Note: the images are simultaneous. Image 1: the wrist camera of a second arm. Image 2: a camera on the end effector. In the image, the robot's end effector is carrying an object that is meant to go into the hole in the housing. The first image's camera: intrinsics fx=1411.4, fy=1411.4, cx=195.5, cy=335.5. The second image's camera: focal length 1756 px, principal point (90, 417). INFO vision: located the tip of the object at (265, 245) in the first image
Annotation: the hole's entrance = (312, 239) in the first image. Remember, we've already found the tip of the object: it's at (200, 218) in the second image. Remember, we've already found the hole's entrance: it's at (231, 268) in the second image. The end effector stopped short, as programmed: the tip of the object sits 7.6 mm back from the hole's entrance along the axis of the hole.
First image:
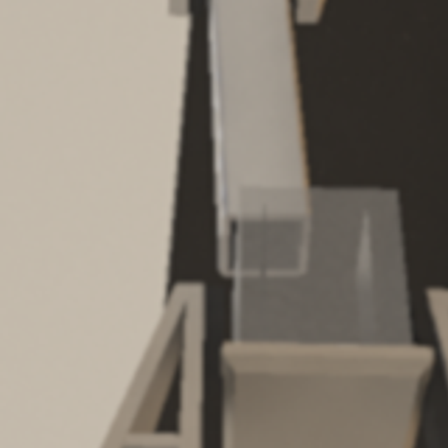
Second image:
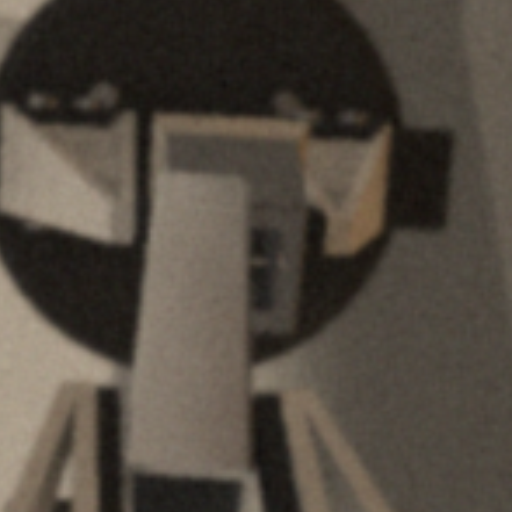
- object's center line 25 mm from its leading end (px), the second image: (195, 316)
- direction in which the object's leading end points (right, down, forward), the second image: [0.07, -0.48, 0.88]
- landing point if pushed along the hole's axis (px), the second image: (199, 190)
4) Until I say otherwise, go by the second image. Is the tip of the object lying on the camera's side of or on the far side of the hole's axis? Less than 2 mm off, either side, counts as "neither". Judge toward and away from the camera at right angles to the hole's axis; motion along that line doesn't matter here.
camera's side
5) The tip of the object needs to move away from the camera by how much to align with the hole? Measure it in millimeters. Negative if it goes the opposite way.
10
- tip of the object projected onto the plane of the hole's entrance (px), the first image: (265, 295)
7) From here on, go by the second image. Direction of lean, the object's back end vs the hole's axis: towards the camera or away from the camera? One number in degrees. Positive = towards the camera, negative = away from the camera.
2
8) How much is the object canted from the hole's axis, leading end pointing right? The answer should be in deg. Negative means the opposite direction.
2
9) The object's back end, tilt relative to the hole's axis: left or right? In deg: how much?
2° left
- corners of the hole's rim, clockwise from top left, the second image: (189, 224), (282, 229), (273, 312), (183, 307)
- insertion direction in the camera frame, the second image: [0.04, -0.50, 0.87]
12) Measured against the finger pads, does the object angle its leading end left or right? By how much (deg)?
5° right
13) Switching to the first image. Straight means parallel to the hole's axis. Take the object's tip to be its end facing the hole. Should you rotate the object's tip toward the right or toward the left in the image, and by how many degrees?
Toward the left, 2°
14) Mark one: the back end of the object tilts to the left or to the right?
left
